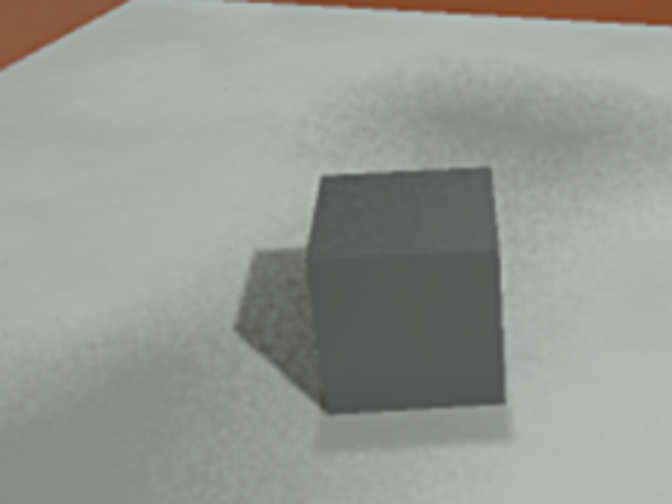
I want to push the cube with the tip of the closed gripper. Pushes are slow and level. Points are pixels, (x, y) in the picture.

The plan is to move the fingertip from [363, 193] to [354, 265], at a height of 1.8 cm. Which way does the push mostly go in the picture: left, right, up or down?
down

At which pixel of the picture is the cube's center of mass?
[411, 287]

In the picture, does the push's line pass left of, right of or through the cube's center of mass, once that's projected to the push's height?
Left of it

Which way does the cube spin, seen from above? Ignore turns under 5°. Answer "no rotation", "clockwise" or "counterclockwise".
counterclockwise
